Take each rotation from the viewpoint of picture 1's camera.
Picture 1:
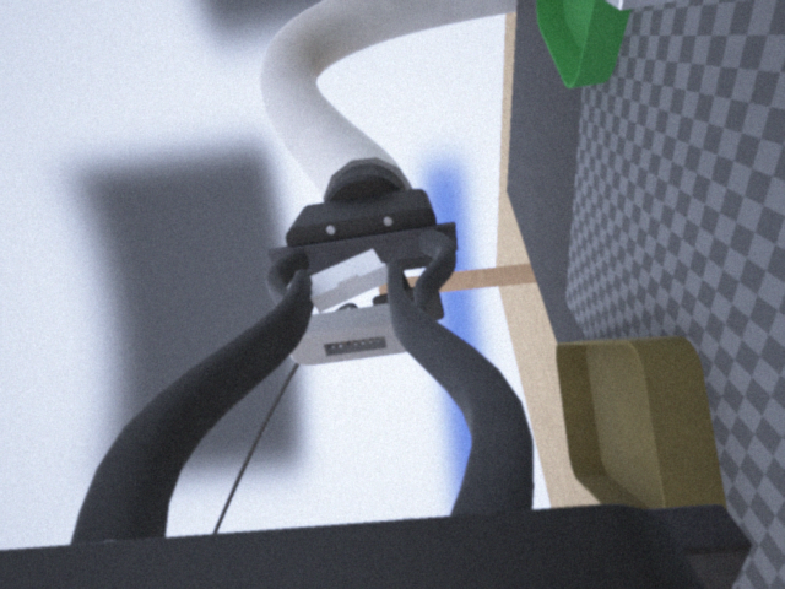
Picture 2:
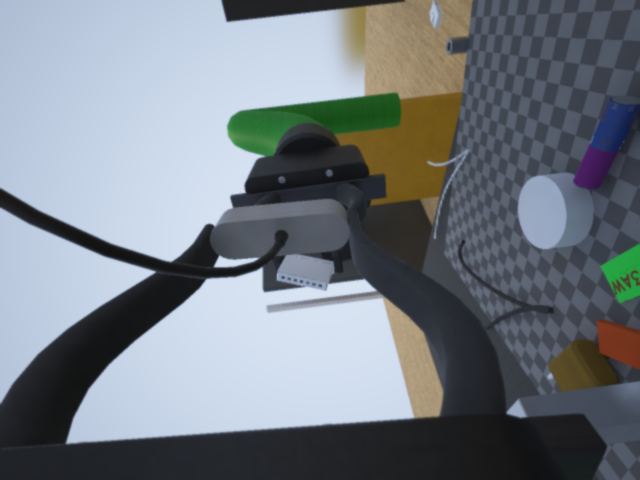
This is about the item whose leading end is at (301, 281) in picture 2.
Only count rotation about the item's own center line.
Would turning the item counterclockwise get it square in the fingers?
no
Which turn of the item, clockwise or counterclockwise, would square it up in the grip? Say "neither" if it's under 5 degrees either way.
clockwise
